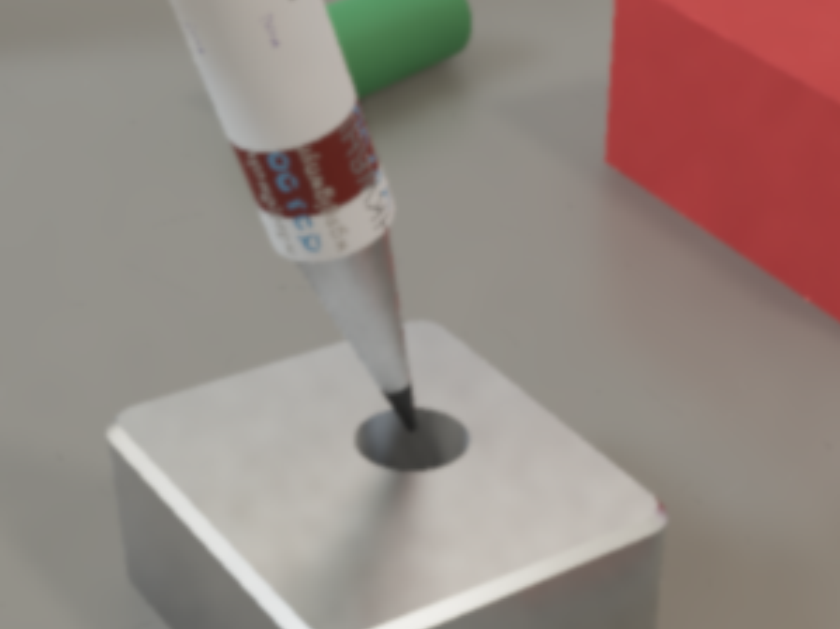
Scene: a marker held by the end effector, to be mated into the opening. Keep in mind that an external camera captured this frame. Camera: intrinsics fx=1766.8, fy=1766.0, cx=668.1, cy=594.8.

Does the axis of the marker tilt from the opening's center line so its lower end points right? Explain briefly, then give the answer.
Lower end at (412, 428)
50 mm back along its center line: (316, 178)
If it were straight, that would be at (408, 148)
The difference has a component of 91.9 px left
At about 6.88 px/mm, that's 91.9 / 6.88 = 13.4 mm
Its top leans asin(13.4 / 50) = 16° that way, so its lower end points right
=> yes

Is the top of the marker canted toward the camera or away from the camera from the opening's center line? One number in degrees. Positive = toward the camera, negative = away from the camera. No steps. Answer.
7

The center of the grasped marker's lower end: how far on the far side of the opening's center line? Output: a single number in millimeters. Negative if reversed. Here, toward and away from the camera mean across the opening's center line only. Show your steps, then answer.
Lower end at (412, 428), opening at (412, 438)
Gap along the axis ≈ 1.5 mm
Pushed straight in, it lands at (412, 435)
Its miss has a component of 3.1 px away from the camera
Scale that way ≈ 3.36 px/mm
Offset = 3.1 / 3.36 = 0.9 mm
=> 0.9

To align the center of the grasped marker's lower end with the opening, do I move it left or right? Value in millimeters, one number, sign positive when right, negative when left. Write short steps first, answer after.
Lower end at (412, 428), opening at (412, 438)
Gap along the axis ≈ 1.5 mm
Pushed straight in, it lands at (412, 435)
Its miss has a component of 0.3 px right
Scale that way ≈ 6.05 px/mm
Offset = 0.3 / 6.05 = 0.0 mm
=> 0.0

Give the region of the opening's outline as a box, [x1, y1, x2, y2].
[354, 407, 470, 471]

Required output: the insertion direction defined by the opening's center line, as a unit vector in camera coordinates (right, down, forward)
[-0.08, 0.78, 0.63]

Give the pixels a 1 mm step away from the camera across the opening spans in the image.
3.4

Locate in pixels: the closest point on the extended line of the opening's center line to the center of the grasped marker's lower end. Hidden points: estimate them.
(412, 431)

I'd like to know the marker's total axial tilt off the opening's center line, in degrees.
17°

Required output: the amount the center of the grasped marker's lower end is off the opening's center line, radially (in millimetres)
0.9 mm
